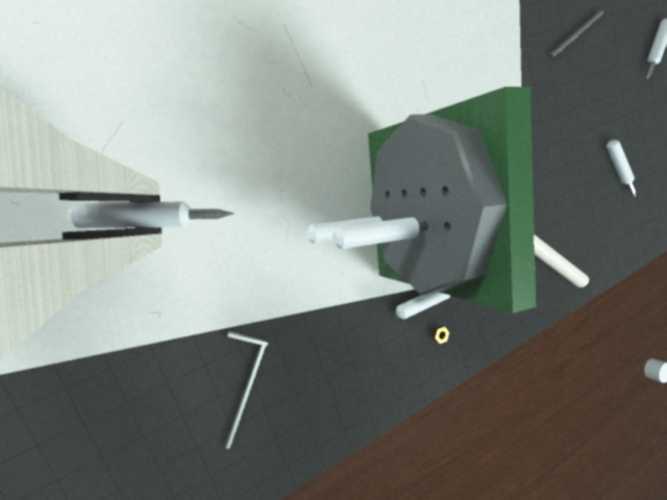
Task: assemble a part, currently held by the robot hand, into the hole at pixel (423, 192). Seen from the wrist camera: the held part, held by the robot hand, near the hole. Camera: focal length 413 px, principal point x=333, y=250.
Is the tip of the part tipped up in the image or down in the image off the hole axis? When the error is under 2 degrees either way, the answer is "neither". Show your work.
Tip at x=233, y=213
50 mm back along its center line: x=88, y=215
If it were straight, that would be at x=65, y=231
The difference has a component of 14.2 px up in the image
At about 3.14 px/mm, that's 14.2 / 3.14 = 4.5 mm
Its back end leans asin(4.5 / 50) = 5° that way, so its tip points down in the image
Answer: Down
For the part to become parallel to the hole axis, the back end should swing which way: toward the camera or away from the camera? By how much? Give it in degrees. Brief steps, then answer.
If it were straight, the part would be seen about 79° from end-on
It's seen about 103° from end-on
Its back end leans 103 - 79 = 24° away from the camera, so its tip points toward the camera
Answer: Toward, 24 degrees
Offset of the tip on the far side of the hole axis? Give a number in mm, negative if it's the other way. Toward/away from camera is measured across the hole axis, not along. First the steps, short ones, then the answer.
Tip at x=233, y=213, hole at x=423, y=192
Gap along the axis ≈ 84.9 mm
Pushed straight in, it lands at x=431, y=192
Its miss has a component of 8.7 px toward the camera
Scale that way ≈ 1.43 px/mm
Offset = 8.7 / 1.43 = 6.1 mm
Answer: -6.1
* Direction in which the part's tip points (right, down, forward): [1.00, -0.01, 0.01]
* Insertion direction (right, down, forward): [0.90, -0.14, 0.40]
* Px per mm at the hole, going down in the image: 2.3
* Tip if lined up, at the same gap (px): x=230, y=212
